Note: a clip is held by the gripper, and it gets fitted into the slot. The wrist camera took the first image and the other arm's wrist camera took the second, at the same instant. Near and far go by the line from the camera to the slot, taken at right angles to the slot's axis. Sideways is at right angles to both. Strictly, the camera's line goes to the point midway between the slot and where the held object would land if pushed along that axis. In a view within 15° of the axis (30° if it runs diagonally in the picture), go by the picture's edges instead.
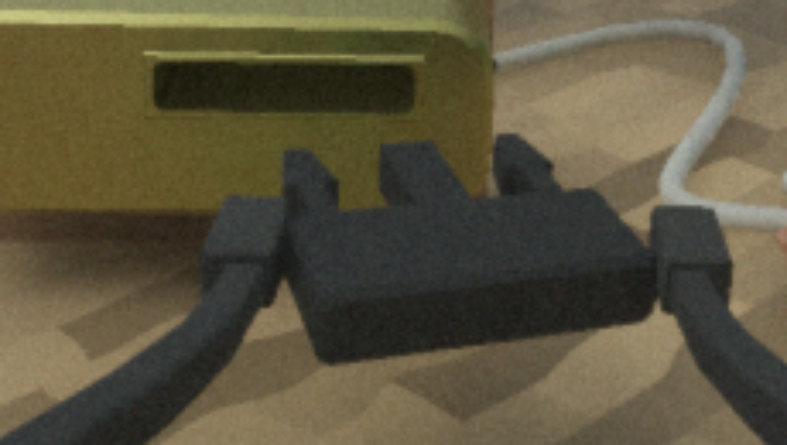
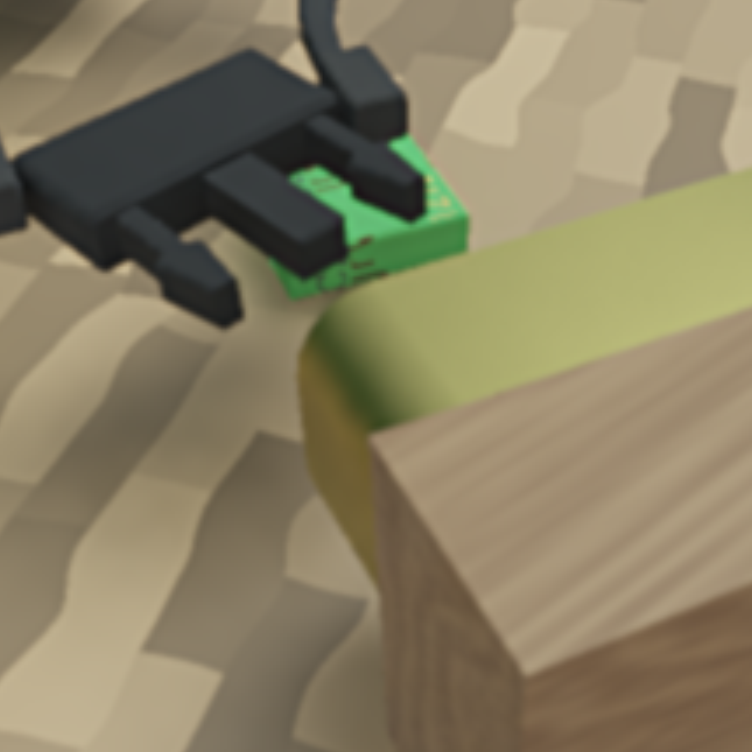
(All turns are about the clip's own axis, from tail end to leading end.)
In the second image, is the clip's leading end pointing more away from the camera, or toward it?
Toward
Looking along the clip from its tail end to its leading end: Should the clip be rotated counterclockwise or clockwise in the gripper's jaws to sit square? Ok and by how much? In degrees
2.2 degrees counterclockwise
